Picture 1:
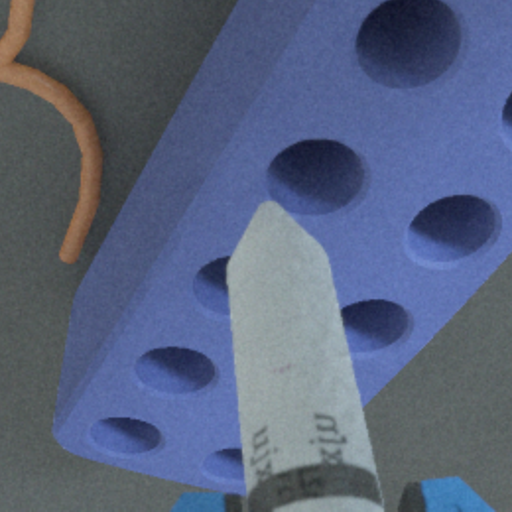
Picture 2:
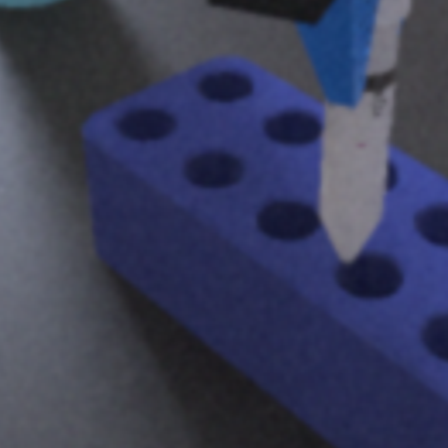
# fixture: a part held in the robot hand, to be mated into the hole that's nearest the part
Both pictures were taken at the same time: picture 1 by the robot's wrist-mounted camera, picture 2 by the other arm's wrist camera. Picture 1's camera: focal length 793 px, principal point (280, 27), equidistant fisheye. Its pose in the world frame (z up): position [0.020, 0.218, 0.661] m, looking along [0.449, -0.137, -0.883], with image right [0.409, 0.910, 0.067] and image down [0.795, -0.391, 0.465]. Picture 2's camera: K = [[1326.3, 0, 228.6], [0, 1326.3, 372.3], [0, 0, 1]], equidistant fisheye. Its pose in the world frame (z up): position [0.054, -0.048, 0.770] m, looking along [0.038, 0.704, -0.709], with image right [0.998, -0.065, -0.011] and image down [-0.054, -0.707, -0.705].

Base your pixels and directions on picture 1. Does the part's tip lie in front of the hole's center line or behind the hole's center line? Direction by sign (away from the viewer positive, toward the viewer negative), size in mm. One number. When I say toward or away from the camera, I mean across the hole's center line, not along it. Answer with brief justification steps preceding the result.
Picture 1: tip at (269, 209), hole at (315, 182)
Picture 2: tip at (346, 256), hole at (369, 273)
Let g be the gap along the axis, d the offset away from picture 1's camera, and s the offset to the right in picture 1
s ≈ -8.0 mm
In picture 1 it looks 3.0 mm out along the axis: 0.64 g + 0.77 d + 0.04 s = 3.0
In picture 2 it looks 3.6 mm out along the axis: 0.76 g - 0.08 d + 0.65 s = 3.6
Solving: g = 11.1 mm, d = -4.9 mm
So: -4.9
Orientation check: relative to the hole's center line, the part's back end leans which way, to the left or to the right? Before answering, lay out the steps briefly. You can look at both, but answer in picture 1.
Tip at (269, 209)
50 mm back along its center line: (314, 499)
If it were straight, that would be at (294, 499)
The difference has a component of 19.1 px to the right
At about 9.17 px/mm, that's 19.1 / 9.17 = 2.1 mm
Its back end leans asin(2.1 / 50) = 2° that way, so its tip points to the left
So: Right
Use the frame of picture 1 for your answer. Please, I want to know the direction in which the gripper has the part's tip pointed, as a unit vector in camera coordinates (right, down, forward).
[-0.11, -0.47, 0.88]
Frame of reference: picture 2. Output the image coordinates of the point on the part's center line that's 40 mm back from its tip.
(358, 112)
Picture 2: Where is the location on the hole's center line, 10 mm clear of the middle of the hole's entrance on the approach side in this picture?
(372, 242)
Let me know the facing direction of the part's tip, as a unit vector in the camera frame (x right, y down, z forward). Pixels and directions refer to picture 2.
[-0.01, 0.73, 0.68]
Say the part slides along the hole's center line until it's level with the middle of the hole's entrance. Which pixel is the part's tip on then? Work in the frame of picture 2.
(344, 291)
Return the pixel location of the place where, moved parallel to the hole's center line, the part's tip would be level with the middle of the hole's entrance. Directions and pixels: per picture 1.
(265, 166)
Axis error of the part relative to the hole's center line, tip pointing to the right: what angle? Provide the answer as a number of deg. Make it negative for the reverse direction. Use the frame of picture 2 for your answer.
-1
